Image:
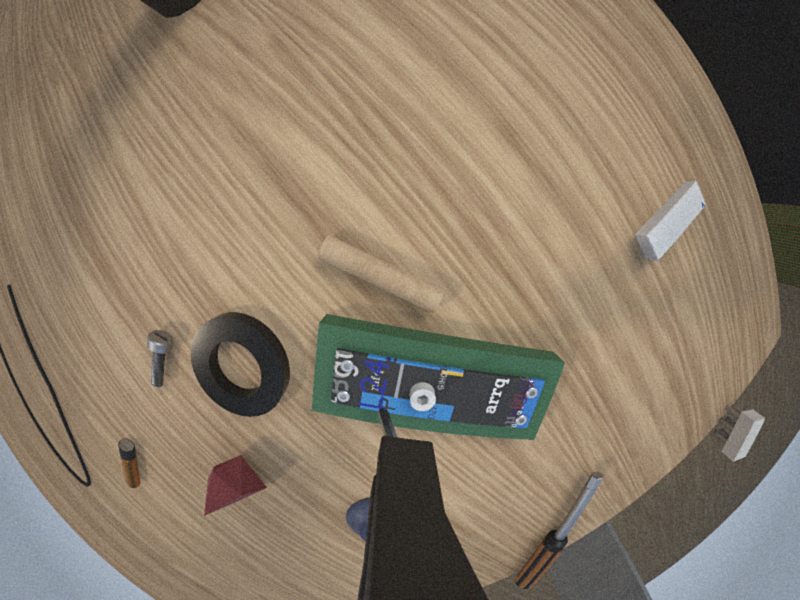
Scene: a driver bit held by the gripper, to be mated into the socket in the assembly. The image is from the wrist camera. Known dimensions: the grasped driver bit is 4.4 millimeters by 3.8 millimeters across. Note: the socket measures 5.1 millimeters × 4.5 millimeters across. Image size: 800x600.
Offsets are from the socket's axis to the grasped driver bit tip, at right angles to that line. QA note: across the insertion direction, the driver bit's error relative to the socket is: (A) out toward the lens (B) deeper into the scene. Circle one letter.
B
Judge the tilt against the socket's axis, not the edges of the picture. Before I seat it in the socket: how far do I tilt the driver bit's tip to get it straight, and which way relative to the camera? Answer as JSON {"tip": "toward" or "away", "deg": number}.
{"tip": "toward", "deg": 10}
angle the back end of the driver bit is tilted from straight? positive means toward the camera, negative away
+10°
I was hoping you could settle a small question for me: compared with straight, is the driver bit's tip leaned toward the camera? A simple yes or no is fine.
No
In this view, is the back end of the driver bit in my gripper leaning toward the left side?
No
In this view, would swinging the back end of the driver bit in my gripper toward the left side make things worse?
No
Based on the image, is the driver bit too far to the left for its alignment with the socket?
Yes
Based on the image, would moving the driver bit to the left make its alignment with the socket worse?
Yes
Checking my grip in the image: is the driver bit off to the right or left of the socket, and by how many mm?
Left, 16.1 mm
